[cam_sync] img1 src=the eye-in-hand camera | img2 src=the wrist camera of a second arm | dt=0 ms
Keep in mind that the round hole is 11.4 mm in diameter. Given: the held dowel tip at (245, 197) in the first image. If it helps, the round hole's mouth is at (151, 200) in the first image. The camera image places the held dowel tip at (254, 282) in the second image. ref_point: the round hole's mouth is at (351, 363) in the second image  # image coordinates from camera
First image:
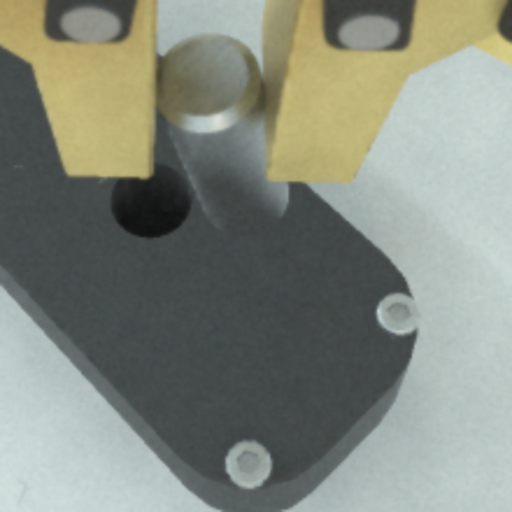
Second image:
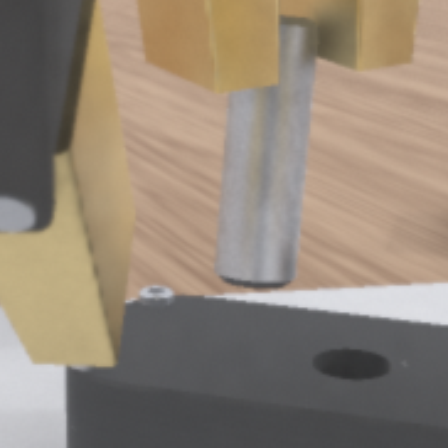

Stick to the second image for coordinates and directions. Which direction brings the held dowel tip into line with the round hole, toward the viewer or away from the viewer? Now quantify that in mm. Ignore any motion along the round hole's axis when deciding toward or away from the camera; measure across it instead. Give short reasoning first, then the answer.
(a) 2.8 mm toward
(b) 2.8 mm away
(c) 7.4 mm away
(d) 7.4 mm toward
The second image: tip at (254, 282), round hole at (351, 363)
The first image: tip at (245, 197), round hole at (151, 200)
Let g be the gap along the axis, d the offset away from the second image's camera, and s the offset to the right in the second image
s ≈ -13.9 mm
In the second image it looks 10.2 mm out along the axis: 0.93 g + 0.38 d + 0.02 s = 10.2
In the first image it looks -2.0 mm out along the axis: 0.42 g - 0.64 d + 0.65 s = -2.0
Solving: g = 12.4 mm, d = -2.8 mm
=> b
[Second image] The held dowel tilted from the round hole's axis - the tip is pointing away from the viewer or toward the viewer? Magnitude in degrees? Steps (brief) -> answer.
If it were straight, the held dowel would be seen about 72° from end-on
It's seen about 78° from end-on
Its upper end leans 78 - 72 = 6° away from the viewer, so its tip points toward the viewer
=> 6° toward
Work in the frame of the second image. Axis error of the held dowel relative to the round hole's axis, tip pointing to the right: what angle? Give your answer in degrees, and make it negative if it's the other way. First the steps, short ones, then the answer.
Tip at (254, 282)
20 mm back along its center line: (267, 133)
If it were straight, that would be at (258, 135)
The difference has a component of 7.4 px to the right
At about 7.65 px/mm, that's 7.4 / 7.65 = 1.0 mm
Its upper end leans asin(1.0 / 20) = 3° that way, so its tip points to the left
=> -3
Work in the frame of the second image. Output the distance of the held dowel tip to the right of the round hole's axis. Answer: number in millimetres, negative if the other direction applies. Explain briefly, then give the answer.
Tip at (254, 282), round hole at (351, 363)
Gap along the axis ≈ 12.4 mm
Pushed straight in, it lands at (251, 366)
Its miss has a component of 99.7 px to the left
Scale that way ≈ 7.16 px/mm
Offset = 99.7 / 7.16 = 13.9 mm
=> -13.9
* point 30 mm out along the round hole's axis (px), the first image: (130, 93)
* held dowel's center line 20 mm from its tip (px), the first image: (225, 136)
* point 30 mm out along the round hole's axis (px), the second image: (364, 154)
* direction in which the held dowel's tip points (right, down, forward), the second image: [-0.09, 0.97, 0.20]
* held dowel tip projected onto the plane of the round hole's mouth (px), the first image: (246, 235)
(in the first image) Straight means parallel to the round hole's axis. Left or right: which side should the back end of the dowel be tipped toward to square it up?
Right
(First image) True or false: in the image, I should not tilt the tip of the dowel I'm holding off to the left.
False
